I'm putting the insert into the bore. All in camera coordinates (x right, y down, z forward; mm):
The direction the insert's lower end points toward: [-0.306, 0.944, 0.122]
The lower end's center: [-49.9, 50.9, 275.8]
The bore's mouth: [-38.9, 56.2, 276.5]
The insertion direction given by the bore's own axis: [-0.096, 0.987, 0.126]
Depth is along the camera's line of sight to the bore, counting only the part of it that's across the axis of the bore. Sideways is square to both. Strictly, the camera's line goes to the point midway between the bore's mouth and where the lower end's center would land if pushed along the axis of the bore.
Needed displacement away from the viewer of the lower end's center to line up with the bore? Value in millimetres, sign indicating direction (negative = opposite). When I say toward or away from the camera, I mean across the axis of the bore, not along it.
-1.6
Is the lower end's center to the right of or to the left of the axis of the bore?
Left
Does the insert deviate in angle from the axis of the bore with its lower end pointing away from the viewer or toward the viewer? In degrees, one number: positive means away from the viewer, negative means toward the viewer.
+2
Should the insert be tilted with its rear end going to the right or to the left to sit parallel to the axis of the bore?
Left
